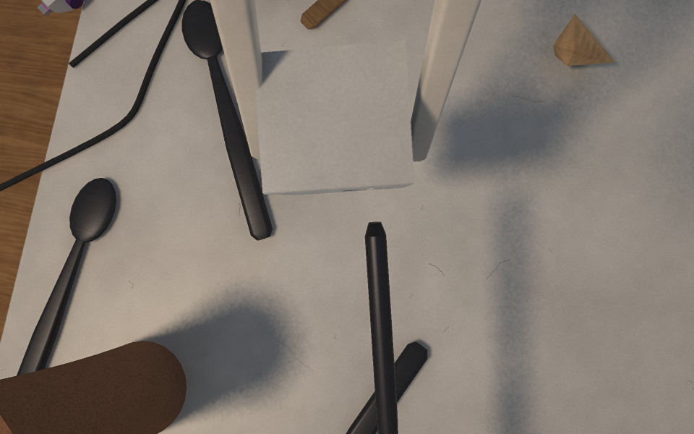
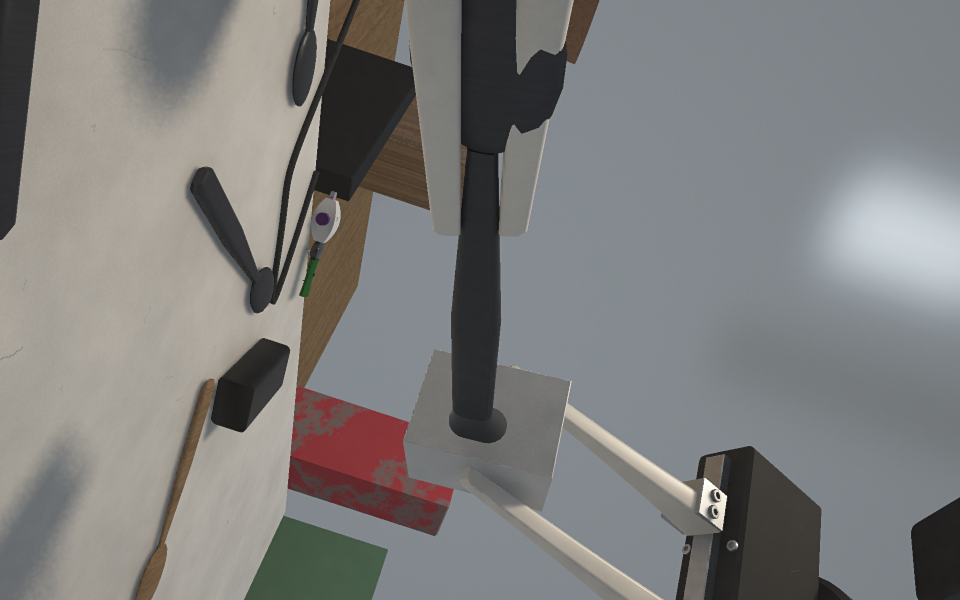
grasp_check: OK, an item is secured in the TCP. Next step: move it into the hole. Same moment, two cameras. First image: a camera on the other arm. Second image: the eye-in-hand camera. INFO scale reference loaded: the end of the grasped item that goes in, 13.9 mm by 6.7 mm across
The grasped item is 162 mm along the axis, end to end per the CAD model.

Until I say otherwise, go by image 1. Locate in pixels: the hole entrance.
(364, 189)
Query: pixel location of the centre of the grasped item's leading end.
(374, 222)
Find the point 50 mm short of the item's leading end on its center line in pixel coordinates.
(384, 376)
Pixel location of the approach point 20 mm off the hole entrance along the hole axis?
(368, 252)
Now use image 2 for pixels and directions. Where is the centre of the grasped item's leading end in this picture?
(472, 414)
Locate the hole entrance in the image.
(477, 422)
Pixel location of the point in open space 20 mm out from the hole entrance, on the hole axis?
(479, 397)
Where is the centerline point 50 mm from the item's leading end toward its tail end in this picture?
(475, 338)
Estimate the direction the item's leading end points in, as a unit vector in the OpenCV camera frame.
[-0.03, 0.57, 0.82]
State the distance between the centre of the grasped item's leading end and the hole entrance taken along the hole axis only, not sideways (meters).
0.0107 m
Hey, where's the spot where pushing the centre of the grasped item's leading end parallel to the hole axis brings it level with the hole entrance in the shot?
(471, 427)
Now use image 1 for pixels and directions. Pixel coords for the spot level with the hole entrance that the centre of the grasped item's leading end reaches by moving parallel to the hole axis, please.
(372, 189)
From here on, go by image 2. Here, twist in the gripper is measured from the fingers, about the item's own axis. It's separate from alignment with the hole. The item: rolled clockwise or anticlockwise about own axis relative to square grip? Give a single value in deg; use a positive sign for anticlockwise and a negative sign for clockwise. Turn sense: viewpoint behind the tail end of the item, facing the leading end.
-15
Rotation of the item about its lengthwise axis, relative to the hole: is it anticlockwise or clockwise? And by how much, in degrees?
0°
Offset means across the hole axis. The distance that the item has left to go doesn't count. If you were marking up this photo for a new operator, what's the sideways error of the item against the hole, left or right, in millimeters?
Left, 2.1 mm
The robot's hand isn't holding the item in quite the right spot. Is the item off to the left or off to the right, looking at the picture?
It's off to the left.
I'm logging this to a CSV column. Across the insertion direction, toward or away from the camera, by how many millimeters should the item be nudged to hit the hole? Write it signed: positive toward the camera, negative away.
-2.2
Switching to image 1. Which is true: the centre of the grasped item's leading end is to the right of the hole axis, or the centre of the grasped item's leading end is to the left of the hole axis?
right
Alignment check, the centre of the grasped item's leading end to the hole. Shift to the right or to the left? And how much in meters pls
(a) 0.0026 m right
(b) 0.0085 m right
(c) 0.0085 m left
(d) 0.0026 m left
d
